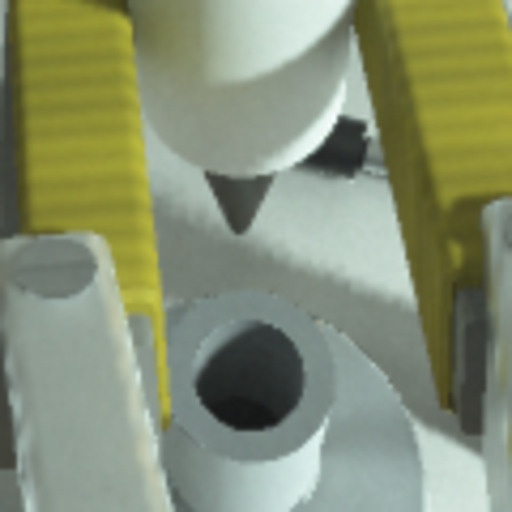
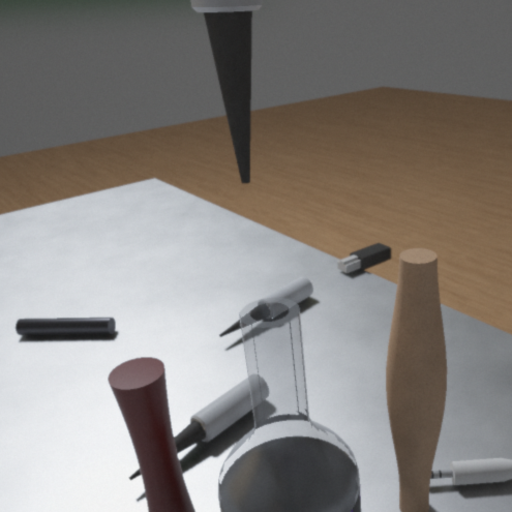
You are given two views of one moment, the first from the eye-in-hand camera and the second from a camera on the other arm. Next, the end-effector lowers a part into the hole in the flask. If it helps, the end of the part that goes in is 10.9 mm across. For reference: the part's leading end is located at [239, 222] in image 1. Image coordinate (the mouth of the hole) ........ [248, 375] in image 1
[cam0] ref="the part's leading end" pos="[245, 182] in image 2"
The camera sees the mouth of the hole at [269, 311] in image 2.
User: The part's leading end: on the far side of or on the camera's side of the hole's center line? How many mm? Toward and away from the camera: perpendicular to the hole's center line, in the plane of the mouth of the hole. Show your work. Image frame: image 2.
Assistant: Image 2: tip at [245, 182], hole at [269, 311]
Image 1: tip at [239, 222], hole at [248, 375]
Let g be the gap along the axis, d the offset away from image 2's camera, and s the offset to the right in image 2
s ≈ -2.3 mm
In image 2 it looks 33.8 mm out along the axis: 0.87 g + 0.49 d = 33.8
In image 1 it looks -2.6 mm across the axis (right is positive): 0.83 d - 0.56 s = -2.6
Solving: g = 41.5 mm, d = -4.7 mm
Answer: camera's side, 4.7 mm
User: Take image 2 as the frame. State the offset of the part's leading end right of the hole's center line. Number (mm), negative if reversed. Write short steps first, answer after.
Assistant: Tip at [245, 182], hole at [269, 311]
Gap along the axis ≈ 41.3 mm
Pushed straight in, it lands at [262, 320]
Its miss has a component of 7.8 px left
Scale that way ≈ 3.43 px/mm
Offset = 7.8 / 3.43 = 2.3 mm
Answer: -2.3
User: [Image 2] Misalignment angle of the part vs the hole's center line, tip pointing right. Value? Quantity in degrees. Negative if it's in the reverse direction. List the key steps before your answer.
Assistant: Tip at [245, 182]
30 mm back along its center line: [232, 58]
If it were straight, that would be at [230, 58]
The difference has a component of 2.3 px right
At about 4.32 px/mm, that's 2.3 / 4.32 = 0.5 mm
Its rear end leans asin(0.5 / 30) = 1° that way, so its tip points left
Answer: -1
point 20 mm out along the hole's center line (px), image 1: [254, 330]
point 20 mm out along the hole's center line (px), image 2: [262, 250]
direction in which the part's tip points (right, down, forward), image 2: [0.03, 0.89, 0.46]
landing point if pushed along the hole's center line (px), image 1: [229, 328]
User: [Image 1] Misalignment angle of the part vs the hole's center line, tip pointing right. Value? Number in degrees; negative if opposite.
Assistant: 1
